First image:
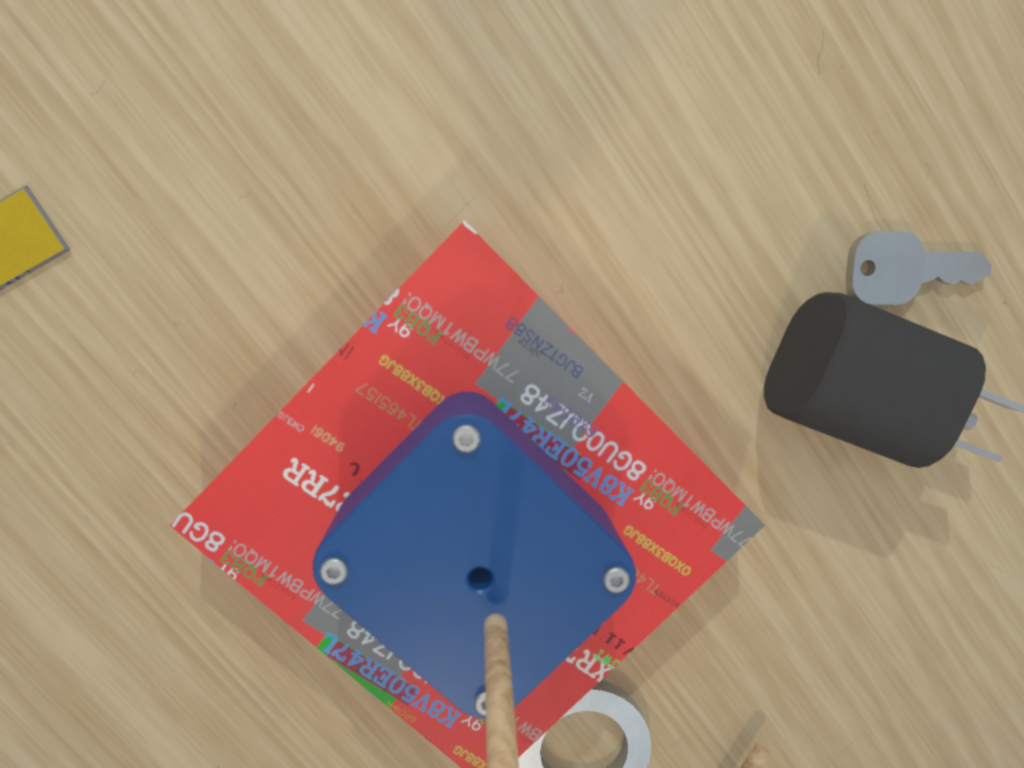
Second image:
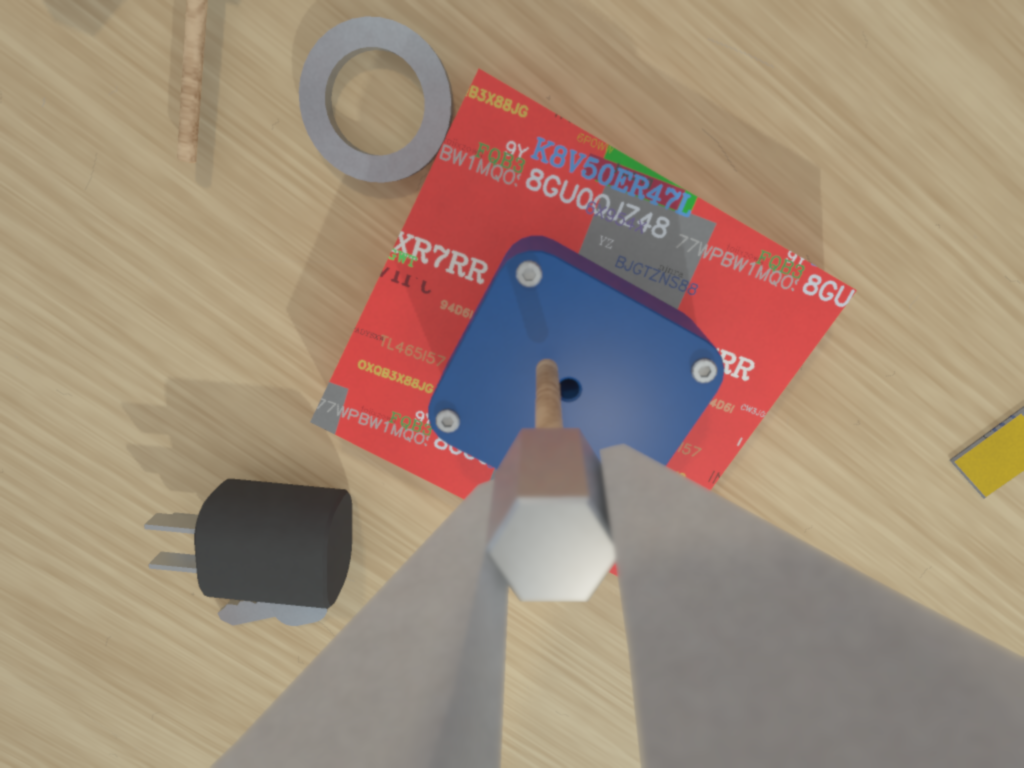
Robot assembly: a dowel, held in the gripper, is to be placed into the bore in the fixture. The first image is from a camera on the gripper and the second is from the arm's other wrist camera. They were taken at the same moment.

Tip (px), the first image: [495, 623]
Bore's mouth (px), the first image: [480, 580]
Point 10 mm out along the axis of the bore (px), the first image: [481, 605]
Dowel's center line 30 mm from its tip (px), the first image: [501, 729]
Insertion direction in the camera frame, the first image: [-0.06, -0.17, 0.98]
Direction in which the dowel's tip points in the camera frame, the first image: [-0.05, -0.17, 0.98]
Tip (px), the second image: [547, 368]
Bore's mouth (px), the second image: [568, 389]
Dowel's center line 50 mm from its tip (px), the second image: [551, 481]
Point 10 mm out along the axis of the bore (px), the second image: [570, 406]
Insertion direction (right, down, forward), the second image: [0.05, -0.33, 0.94]
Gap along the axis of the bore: 0.0042 m
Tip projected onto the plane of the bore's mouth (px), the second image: [546, 362]
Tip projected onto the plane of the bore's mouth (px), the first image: [494, 612]
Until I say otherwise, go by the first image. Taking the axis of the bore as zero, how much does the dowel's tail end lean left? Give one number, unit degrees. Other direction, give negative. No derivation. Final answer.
1
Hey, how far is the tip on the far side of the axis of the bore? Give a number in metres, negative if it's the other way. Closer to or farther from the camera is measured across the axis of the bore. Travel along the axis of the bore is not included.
0.0071
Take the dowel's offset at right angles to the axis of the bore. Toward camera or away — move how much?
7.1 mm toward the camera.
